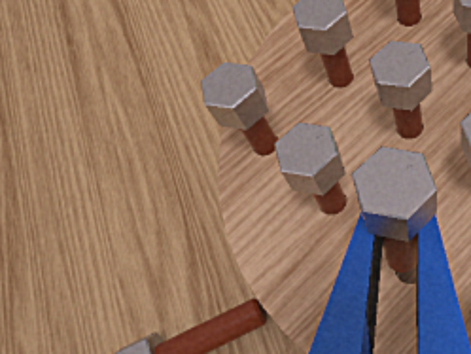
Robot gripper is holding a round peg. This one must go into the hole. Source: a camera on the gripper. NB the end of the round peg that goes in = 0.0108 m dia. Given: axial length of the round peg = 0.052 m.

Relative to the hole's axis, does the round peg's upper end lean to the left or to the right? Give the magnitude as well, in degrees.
right, 4 degrees
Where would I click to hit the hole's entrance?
(410, 269)
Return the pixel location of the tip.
(402, 258)
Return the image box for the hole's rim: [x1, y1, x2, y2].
[395, 254, 426, 284]
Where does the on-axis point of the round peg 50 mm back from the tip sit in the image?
(394, 184)
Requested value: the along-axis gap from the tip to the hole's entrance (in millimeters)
15 mm
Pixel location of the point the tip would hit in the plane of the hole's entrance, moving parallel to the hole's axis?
(406, 272)
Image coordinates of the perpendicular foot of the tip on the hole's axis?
(406, 254)
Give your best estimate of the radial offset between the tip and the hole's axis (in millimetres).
2 mm
